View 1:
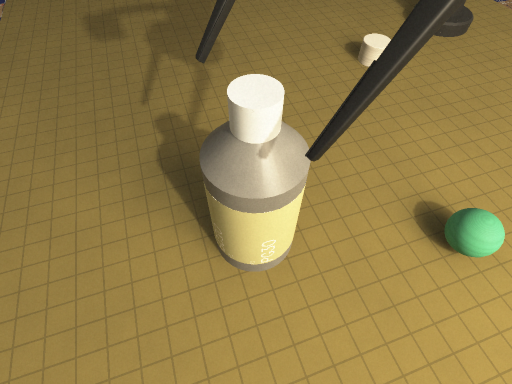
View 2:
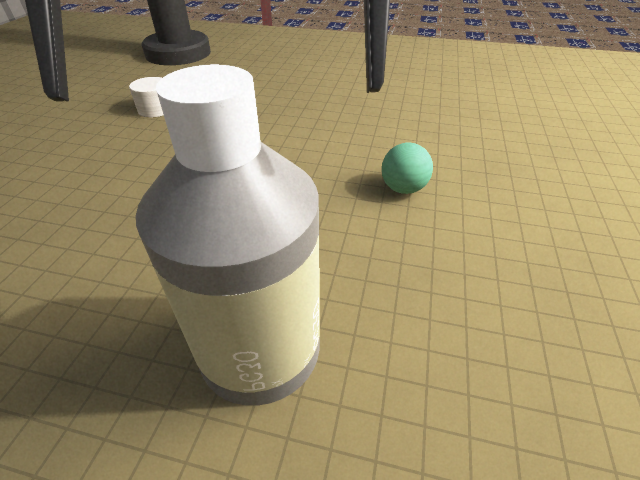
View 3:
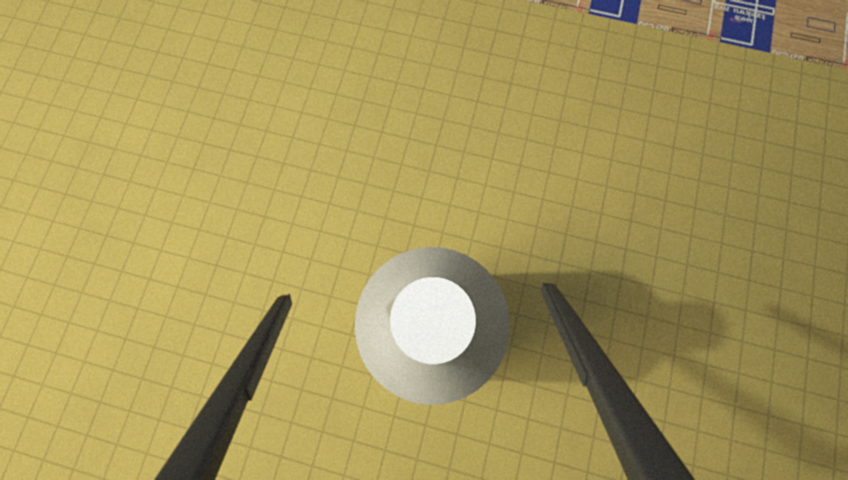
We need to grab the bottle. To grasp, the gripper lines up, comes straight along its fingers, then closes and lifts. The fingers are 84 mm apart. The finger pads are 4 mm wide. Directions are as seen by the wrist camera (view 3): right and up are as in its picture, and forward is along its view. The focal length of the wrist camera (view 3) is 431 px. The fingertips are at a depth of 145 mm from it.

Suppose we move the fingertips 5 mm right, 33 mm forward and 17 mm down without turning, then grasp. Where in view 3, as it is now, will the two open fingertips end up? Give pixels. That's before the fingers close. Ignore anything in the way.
(326, 328) and (531, 319)

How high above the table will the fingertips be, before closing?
112 mm

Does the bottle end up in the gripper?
Yes.

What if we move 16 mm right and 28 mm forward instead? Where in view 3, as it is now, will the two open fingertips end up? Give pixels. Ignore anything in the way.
(353, 289) and (562, 279)

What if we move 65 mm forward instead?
(332, 280) and (505, 272)

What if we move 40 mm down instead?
(291, 417) and (541, 406)

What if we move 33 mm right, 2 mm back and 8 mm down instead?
(390, 324) and (643, 313)
